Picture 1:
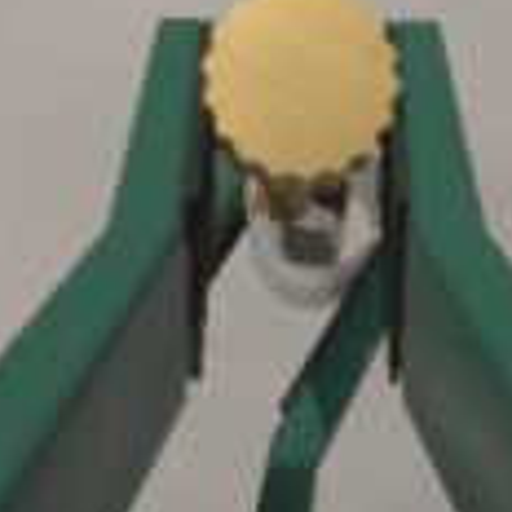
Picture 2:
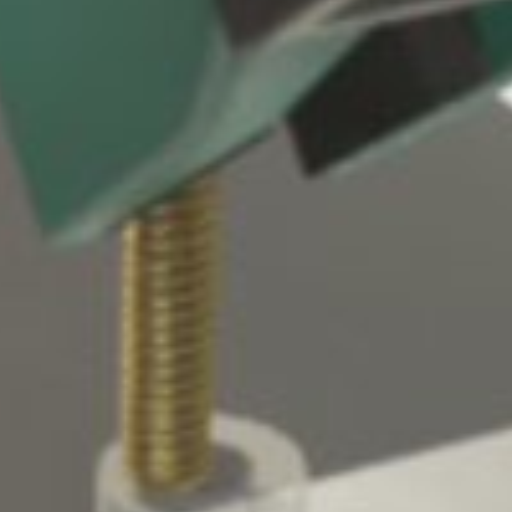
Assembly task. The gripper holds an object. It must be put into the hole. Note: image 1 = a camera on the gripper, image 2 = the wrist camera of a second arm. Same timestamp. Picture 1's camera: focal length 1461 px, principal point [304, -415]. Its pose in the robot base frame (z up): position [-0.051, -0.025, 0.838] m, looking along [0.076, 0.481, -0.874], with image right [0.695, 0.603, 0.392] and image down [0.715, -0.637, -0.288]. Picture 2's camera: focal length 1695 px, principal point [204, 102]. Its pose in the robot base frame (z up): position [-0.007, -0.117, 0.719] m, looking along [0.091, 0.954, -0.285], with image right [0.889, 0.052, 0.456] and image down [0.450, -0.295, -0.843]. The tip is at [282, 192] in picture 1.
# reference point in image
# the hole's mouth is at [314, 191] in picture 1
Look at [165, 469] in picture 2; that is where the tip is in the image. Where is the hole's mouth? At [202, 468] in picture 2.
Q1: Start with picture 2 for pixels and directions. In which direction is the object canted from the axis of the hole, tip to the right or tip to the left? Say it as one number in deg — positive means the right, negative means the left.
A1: -2
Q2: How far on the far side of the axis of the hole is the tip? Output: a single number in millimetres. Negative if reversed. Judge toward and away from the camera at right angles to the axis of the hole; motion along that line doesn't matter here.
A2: -3
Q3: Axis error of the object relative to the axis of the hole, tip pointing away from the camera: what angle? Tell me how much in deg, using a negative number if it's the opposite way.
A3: -1
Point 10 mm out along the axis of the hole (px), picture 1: [315, 173]
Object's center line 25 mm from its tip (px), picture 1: [289, 148]
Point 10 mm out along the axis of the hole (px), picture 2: [201, 367]
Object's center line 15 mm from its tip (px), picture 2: [169, 312]
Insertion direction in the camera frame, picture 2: [0.01, 0.94, 0.33]
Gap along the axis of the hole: 2 mm
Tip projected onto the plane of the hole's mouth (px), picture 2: [165, 485]
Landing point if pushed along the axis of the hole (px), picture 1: [282, 194]
